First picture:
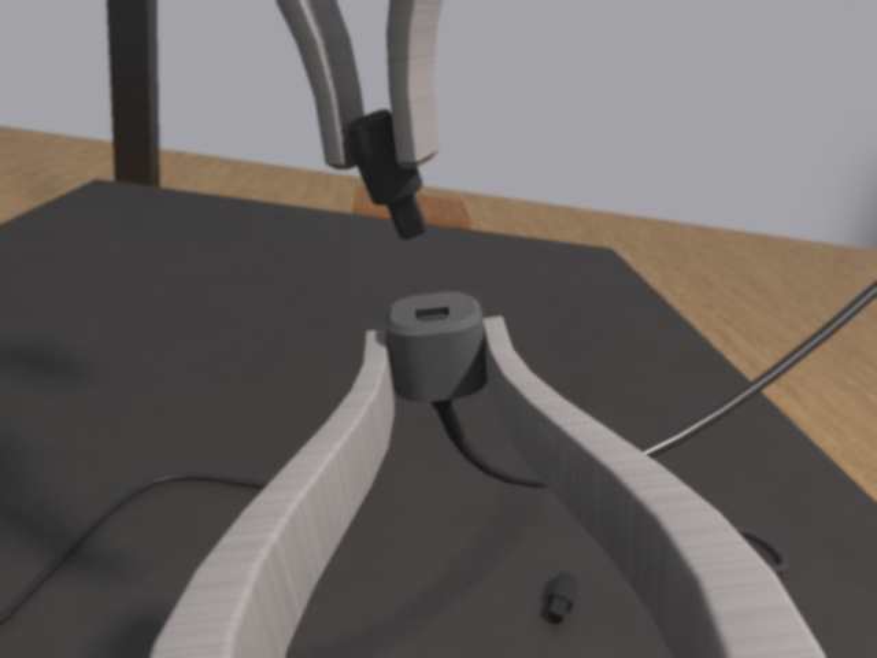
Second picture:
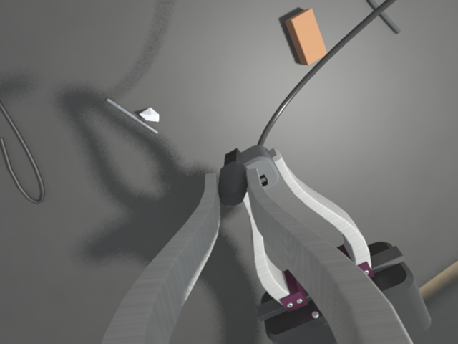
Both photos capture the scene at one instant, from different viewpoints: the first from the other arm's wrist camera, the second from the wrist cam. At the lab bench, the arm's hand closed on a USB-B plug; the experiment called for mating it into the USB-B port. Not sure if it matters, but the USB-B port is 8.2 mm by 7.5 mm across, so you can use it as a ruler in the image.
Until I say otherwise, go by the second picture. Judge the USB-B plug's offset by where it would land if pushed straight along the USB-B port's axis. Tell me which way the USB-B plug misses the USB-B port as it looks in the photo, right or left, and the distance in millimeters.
Left, 11.1 millimeters
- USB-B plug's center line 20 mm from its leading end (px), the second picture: [233, 181]
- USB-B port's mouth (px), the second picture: [260, 182]

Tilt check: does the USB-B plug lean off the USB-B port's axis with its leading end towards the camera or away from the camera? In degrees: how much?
15° towards
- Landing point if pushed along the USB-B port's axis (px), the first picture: [418, 275]
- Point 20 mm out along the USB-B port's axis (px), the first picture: [423, 233]
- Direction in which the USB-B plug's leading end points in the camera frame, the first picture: [0.31, 0.76, 0.57]

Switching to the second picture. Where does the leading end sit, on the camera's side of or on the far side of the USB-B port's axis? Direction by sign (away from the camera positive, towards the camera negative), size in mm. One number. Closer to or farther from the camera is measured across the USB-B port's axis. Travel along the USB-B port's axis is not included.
-26.6

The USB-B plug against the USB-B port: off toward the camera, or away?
toward the camera
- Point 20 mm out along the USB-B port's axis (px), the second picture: [265, 199]
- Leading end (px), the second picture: [235, 155]

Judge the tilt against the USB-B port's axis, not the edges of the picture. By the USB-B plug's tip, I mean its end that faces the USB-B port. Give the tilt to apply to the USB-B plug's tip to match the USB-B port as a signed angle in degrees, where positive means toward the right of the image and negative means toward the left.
-9°

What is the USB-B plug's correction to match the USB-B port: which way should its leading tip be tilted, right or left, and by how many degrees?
Left, 9 degrees
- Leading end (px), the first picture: [412, 231]
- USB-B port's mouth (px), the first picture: [432, 314]
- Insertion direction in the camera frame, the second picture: [-0.04, -0.45, 0.89]
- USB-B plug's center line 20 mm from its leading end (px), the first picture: [386, 164]
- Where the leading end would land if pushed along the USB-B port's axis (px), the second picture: [233, 146]

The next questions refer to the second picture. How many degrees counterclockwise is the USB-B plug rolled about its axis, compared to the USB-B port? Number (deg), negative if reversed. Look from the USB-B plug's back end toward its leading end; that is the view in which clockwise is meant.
7
